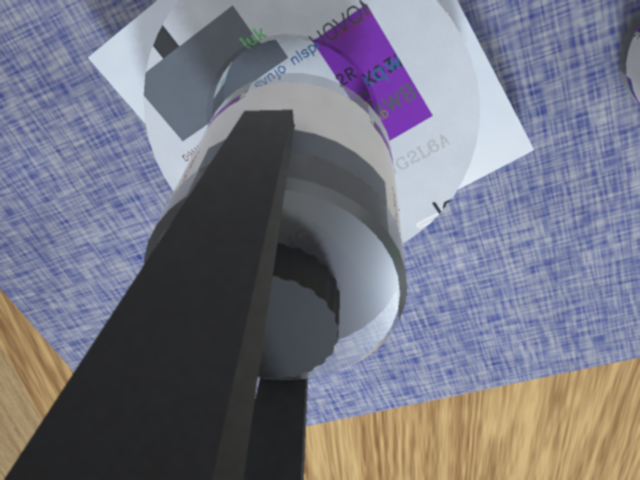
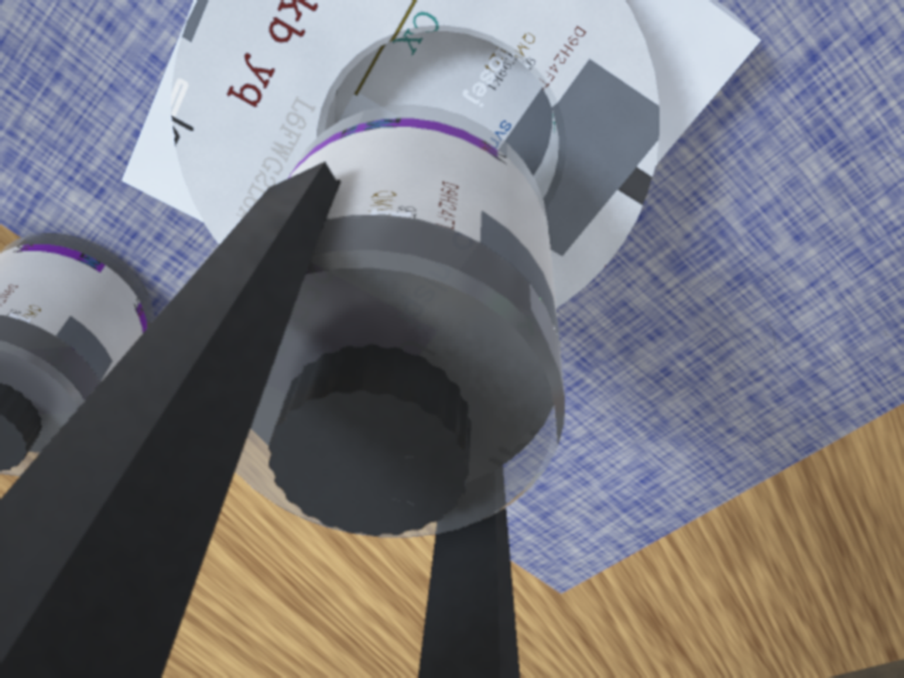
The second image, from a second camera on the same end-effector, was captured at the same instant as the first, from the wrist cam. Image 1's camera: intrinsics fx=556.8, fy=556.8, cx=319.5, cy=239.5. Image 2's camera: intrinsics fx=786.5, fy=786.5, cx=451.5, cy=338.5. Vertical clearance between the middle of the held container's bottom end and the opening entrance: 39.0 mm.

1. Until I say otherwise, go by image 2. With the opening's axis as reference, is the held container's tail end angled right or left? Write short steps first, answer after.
Leading end at [414, 232]
50 mm back along its center line: [390, 351]
If it were straight, that would be at [399, 356]
The difference has a component of 8.5 px left
At about 5.09 px/mm, that's 8.5 / 5.09 = 1.7 mm
Its tail end leans asin(1.7 / 50) = 2° that way, so its leading end points right
=> Left

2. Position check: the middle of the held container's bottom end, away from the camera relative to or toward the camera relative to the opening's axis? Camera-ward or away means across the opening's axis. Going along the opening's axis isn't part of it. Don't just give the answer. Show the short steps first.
Image 2: leading end at [414, 232], opening at [441, 154]
Image 1: leading end at [297, 163], opening at [292, 124]
Let g be the gap along the axis, d the offset away from image 2's camera, and s the offset to the right in image 2
s ≈ -5.0 mm
In image 2 it looks 19.3 mm out along the axis: 0.4 g + 0.92 d + 0.02 s = 19.3
In image 1 it looks 12.4 mm out along the axis: 0.39 g - 0.9 d - 0.2 s = 12.4
Solving: g = 38.9 mm, d = 4.2 mm
=> Away

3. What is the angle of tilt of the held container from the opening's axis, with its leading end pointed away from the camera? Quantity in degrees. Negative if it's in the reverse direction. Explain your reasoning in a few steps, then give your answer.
If it were straight, the held container would be seen about 29° from end-on
It's seen about 28° from end-on
Its tail end leans 29 - 28 = 1° toward the camera, so its leading end points away from the camera
=> 1

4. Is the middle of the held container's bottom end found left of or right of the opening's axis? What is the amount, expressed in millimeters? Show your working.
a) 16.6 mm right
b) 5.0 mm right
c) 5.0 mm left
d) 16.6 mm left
Leading end at [414, 232], opening at [441, 154]
Gap along the axis ≈ 39.0 mm
Pushed straight in, it lands at [422, 165]
Its miss has a component of 17.5 px left
Scale that way ≈ 3.5 px/mm
Offset = 17.5 / 3.5 = 5.0 mm
=> c
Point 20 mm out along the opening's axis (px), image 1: [286, 143]
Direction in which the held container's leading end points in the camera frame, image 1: [0.05, -0.58, 0.81]
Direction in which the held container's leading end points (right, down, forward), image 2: [0.05, -0.58, 0.81]
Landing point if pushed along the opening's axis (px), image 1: [307, 122]

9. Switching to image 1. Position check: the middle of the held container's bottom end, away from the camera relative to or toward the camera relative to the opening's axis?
Toward

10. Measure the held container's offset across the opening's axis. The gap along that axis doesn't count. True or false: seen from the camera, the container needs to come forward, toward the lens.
False
